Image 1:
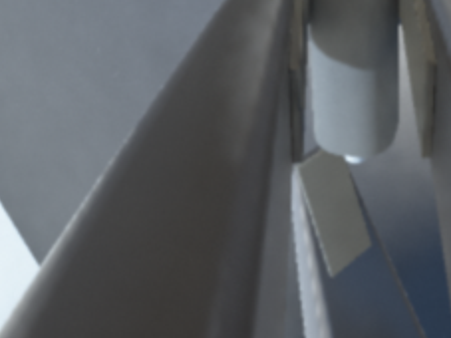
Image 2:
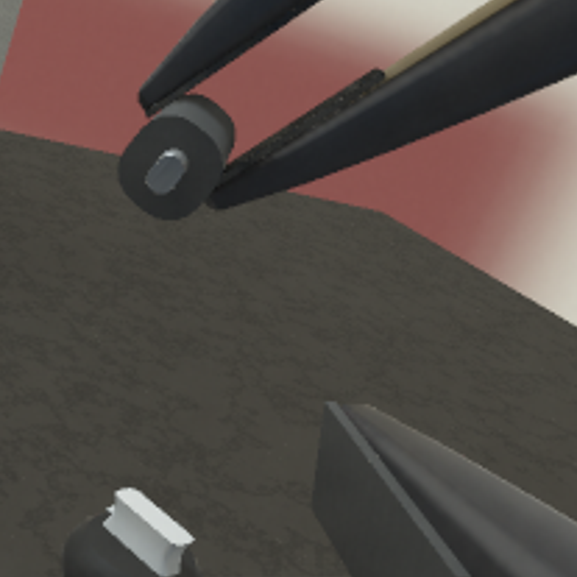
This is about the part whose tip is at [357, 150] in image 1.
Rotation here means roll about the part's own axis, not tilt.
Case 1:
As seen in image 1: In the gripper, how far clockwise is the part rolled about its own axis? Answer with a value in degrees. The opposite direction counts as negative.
17
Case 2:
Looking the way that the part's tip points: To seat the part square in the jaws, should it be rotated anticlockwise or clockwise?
anticlockwise
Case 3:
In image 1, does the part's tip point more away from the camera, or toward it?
away
